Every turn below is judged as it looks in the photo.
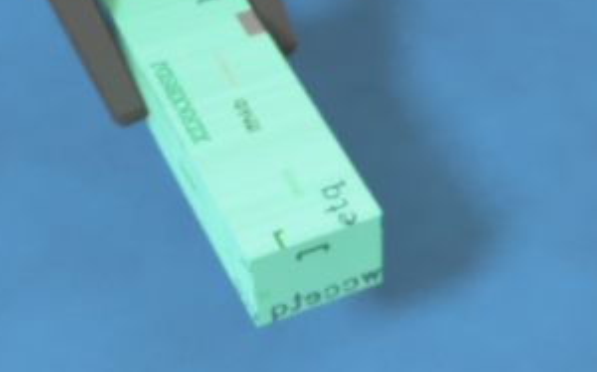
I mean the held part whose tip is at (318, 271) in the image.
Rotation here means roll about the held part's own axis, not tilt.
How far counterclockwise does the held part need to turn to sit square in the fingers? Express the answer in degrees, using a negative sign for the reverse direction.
5
